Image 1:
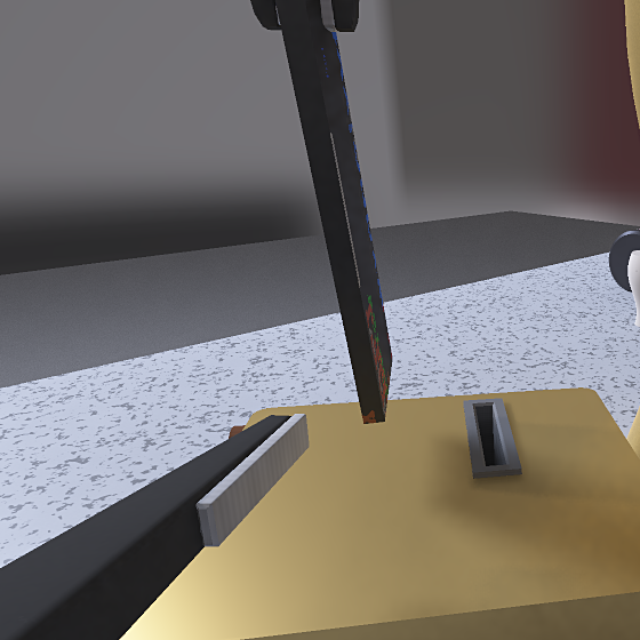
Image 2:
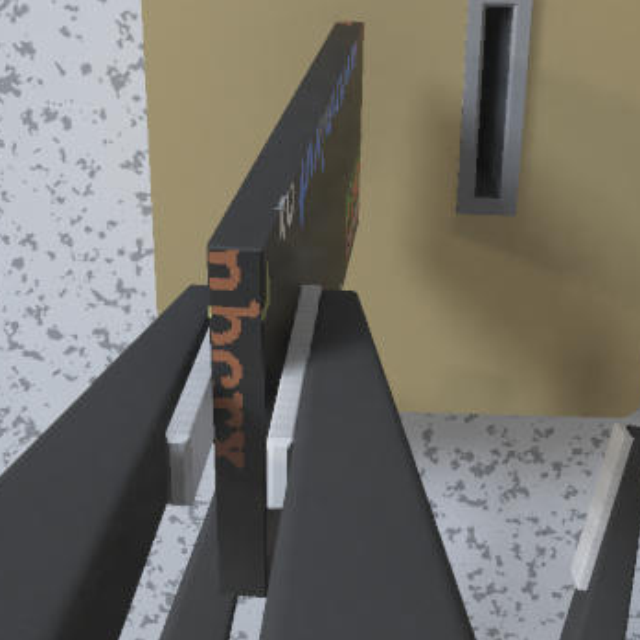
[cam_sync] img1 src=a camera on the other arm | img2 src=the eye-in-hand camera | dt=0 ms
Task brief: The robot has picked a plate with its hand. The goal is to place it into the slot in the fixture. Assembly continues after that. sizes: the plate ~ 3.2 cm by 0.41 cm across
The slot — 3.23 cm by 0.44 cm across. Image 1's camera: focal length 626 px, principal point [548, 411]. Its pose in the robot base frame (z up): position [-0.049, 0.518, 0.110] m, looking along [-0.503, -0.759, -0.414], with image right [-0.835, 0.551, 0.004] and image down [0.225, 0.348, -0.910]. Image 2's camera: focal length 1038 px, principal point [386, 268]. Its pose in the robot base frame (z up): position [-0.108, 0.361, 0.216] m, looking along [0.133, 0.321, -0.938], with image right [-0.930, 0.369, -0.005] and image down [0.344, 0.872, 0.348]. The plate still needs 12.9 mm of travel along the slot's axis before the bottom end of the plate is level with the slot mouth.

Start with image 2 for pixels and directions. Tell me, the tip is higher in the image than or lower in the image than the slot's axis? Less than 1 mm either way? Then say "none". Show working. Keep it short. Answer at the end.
Tip at [348, 124], slot at [493, 106]
Gap along the axis ≈ 12.9 mm
Pushed straight in, it lands at [351, 108]
Its miss has a component of 2.1 px toward the bottom of the picture
Scale that way ≈ 5.94 px/mm
Offset = 2.1 / 5.94 = 0.4 mm
So: none

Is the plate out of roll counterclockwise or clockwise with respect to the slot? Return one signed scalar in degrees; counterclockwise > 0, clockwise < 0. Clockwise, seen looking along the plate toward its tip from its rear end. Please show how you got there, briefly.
Across its tip, its midline runs from [335, 124] to [361, 125]
Matched to the slot, that would run from [335, 124] to [361, 125]
So it's rolled about 0°
So: 0

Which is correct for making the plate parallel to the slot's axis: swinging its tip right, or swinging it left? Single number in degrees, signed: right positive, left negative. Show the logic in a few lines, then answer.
Tip at [348, 124]
50 mm back along its center line: [304, 248]
If it were straight, that would be at [330, 223]
The difference has a component of 26.0 px left
At about 9.01 px/mm, that's 26.0 / 9.01 = 2.9 mm
Its rear end leans asin(2.9 / 50) = 3° that way, so its tip points right
So: -3

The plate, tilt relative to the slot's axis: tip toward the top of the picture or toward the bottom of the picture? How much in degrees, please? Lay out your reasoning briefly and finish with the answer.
Tip at [348, 124]
50 mm back along its center line: [304, 248]
If it were straight, that would be at [330, 223]
The difference has a component of 25.5 px toward the bottom of the picture
At about 8.55 px/mm, that's 25.5 / 8.55 = 3.0 mm
Its rear end leans asin(3.0 / 50) = 3° that way, so its tip points toward the top of the picture
So: 3° up
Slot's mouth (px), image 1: [489, 430]
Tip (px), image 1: [379, 388]
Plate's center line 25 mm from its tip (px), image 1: [358, 277]
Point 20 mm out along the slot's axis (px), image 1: [486, 350]
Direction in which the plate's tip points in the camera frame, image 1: [0.04, 0.88, 0.48]
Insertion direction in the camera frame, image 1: [0.00, 0.91, 0.41]
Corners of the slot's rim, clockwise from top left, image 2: [486, 6], [514, 7], [500, 199], [474, 198]
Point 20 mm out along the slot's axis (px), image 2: [506, 133]
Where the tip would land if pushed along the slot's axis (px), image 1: [385, 440]
